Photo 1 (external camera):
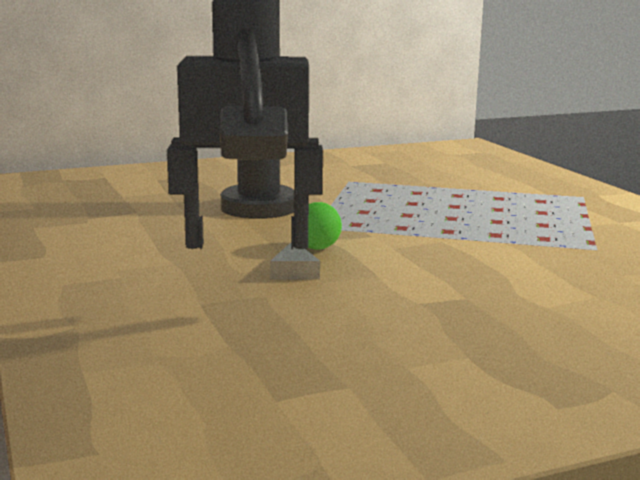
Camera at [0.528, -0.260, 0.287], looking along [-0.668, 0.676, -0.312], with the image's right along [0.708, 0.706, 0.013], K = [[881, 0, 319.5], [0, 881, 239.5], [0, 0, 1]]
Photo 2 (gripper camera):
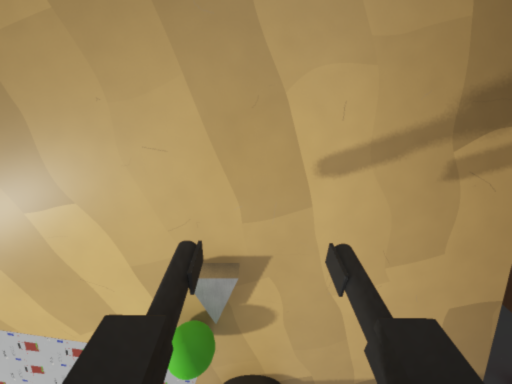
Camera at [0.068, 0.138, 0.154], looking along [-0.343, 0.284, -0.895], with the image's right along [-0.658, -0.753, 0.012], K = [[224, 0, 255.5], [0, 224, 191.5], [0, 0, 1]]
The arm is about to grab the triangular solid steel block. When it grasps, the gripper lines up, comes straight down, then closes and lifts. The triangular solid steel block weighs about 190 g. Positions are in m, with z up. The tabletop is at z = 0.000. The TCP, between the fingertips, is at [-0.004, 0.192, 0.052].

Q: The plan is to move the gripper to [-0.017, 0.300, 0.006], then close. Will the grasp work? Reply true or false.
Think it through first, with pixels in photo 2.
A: Open fingertips: [143, 285] and [222, 286]
Their height above the table: 0.006 m
Way in: a finger hits the triangular solid steel block at [230, 294].
Answer: false
